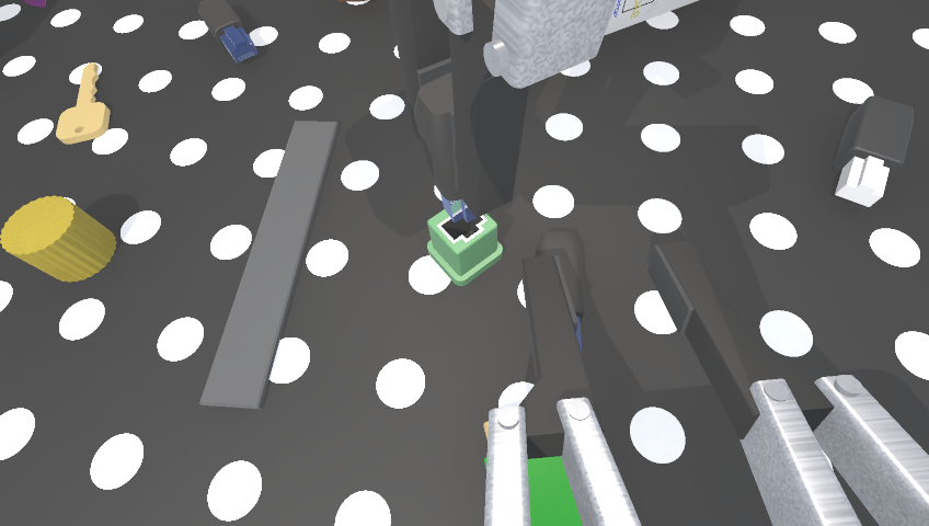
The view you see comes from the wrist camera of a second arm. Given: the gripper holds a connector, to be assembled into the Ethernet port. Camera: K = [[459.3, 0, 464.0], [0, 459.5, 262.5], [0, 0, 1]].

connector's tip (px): (465, 206)
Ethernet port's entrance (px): (462, 222)
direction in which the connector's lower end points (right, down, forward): [0.09, 0.45, 0.89]
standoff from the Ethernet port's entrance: 12 mm
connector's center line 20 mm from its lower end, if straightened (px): (461, 163)
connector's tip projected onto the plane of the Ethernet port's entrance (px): (467, 227)
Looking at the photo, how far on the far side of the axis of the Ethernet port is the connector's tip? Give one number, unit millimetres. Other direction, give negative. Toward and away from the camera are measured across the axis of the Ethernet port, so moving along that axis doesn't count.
-2
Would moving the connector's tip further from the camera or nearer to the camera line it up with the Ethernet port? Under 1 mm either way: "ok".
further
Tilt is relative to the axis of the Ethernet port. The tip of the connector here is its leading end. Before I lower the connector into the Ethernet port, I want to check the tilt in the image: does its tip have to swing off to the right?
No
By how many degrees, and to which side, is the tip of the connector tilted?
2.4° to the right
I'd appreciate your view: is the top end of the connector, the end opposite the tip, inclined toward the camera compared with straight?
Yes
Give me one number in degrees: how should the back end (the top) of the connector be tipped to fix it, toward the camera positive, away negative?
-1.8°
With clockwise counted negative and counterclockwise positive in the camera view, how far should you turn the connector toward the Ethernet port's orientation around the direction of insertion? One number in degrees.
+8.5°
